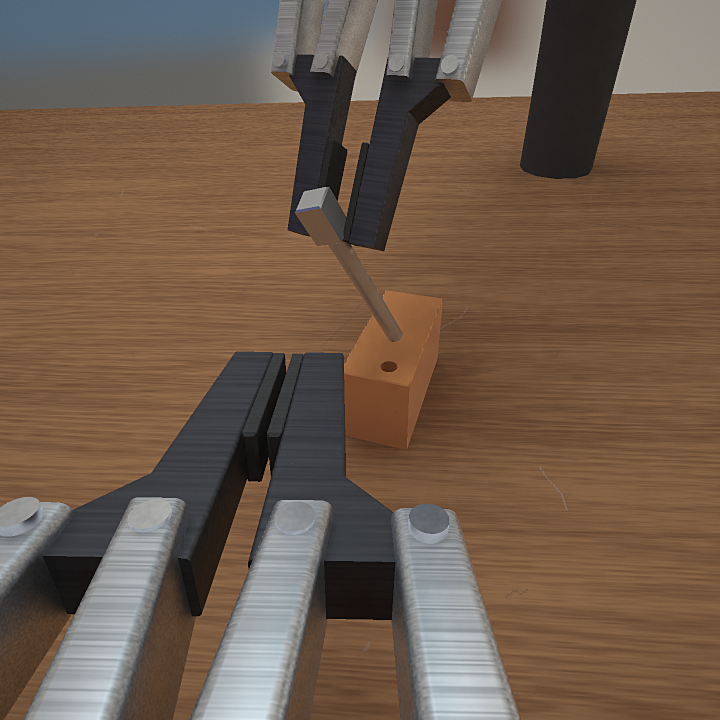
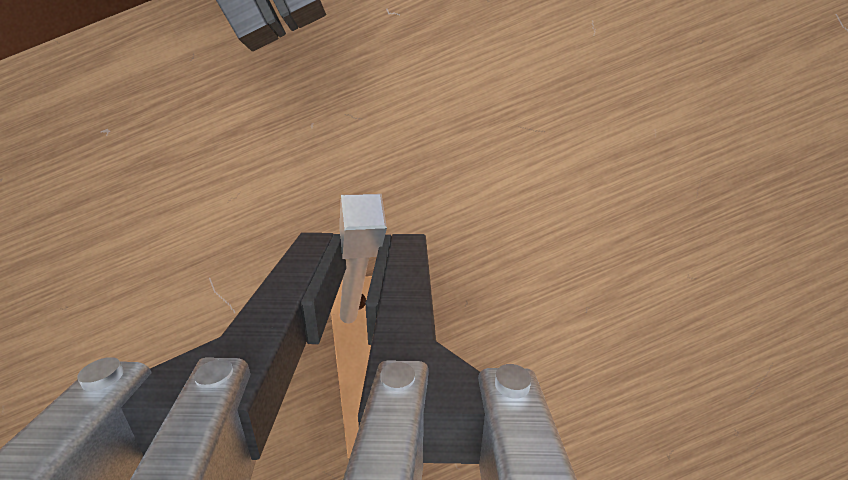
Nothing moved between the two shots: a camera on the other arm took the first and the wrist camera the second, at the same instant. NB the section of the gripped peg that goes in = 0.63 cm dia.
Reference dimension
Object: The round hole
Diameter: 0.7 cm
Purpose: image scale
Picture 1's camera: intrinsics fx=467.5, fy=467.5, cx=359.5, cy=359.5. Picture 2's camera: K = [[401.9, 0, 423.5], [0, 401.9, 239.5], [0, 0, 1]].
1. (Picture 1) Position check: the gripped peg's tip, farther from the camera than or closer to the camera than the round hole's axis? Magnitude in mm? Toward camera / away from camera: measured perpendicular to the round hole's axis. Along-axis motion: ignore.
farther, 4 mm

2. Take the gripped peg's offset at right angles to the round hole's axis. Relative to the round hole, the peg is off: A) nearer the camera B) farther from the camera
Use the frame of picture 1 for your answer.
B

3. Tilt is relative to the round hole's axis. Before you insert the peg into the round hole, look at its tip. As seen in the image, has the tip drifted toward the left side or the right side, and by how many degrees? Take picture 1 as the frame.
The right side, 20.6 degrees

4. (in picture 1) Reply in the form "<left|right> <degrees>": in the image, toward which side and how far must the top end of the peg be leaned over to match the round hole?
right 20.6

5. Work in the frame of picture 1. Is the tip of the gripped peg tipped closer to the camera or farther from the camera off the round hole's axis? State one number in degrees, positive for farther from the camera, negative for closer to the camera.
+17.5

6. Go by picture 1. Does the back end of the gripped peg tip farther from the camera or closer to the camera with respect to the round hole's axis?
closer

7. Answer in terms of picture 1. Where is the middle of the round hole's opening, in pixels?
(388, 366)

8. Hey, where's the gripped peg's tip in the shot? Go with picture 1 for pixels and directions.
(395, 335)

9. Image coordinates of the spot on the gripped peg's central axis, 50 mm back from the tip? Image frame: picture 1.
(341, 248)

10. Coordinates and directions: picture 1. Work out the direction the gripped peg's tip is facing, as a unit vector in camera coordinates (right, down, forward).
[0.40, 0.52, 0.76]

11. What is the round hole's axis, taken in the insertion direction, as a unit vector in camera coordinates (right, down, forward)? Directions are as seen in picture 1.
[0.03, 0.77, 0.63]

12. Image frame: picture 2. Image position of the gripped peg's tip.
(348, 315)

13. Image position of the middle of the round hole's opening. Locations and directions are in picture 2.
(357, 301)

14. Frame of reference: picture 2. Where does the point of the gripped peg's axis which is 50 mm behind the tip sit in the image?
(357, 253)

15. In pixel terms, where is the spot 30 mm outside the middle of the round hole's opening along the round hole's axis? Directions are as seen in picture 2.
(341, 307)

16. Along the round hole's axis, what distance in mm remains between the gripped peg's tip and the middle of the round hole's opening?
13 mm

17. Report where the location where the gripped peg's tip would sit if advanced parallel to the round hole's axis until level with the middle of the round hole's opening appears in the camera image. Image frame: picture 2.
(354, 311)

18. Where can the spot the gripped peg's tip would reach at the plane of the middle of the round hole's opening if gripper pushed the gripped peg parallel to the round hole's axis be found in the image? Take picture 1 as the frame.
(395, 361)

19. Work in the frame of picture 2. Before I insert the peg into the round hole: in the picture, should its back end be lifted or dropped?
Dropped

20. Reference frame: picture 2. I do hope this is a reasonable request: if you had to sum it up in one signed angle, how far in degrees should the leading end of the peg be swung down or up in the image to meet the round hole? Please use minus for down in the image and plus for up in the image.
+23.4°
